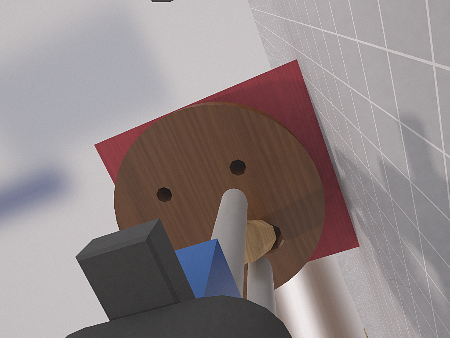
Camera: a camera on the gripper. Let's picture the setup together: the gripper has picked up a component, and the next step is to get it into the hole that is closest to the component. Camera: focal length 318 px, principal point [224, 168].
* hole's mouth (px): [266, 238]
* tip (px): [260, 236]
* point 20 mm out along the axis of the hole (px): [268, 257]
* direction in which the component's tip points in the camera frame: [0.26, 0.15, 0.95]
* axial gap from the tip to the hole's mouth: 3.9 mm
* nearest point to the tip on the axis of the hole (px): [267, 241]
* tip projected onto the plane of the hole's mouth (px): [260, 233]
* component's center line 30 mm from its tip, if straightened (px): [261, 267]

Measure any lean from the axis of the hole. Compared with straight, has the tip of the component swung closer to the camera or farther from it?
farther

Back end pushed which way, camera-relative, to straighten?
Away from the camera.

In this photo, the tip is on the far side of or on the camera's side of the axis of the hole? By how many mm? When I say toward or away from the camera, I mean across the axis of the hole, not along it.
camera's side, 3.4 mm

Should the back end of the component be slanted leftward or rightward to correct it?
It should be slanted rightward.

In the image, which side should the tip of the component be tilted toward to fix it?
Left
